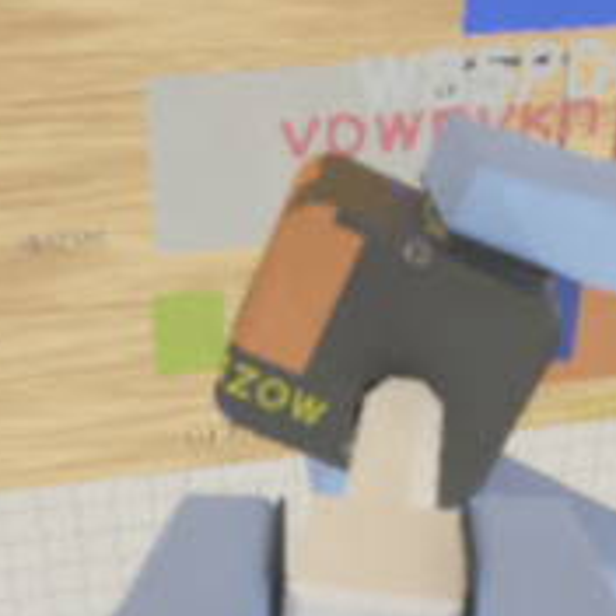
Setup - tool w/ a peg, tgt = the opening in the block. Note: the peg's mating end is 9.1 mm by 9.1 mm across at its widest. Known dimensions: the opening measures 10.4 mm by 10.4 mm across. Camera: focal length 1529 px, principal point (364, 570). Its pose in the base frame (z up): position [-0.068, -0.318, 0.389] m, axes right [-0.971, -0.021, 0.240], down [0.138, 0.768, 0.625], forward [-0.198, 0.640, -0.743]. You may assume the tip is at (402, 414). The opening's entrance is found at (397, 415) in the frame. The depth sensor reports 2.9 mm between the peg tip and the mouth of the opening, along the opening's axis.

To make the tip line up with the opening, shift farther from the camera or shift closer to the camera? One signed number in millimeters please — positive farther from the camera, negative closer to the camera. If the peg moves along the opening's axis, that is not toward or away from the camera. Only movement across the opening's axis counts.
1.4
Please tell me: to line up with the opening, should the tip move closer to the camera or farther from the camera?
Farther
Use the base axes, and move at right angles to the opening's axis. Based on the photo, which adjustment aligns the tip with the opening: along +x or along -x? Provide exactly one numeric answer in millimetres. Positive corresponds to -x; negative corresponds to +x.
-0.6
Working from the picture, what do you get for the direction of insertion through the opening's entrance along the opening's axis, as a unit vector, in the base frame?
[-0.27, 0.18, -0.95]
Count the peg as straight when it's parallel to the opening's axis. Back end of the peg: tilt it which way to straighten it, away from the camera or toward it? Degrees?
Away from the camera, 7°
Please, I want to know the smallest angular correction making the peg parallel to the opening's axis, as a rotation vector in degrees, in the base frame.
[-7, -2, 2]
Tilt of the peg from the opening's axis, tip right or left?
Right
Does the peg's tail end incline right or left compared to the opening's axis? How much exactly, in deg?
2° left
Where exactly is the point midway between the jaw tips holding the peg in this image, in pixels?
(372, 612)
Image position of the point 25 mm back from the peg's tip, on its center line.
(392, 482)
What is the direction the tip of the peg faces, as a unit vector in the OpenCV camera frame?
[0.06, -0.38, 0.92]
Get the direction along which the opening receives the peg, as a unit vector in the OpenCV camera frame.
[0.03, -0.49, 0.87]
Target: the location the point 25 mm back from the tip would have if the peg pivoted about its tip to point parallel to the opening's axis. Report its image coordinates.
(399, 508)
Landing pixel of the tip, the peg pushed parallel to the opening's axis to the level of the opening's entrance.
(402, 405)
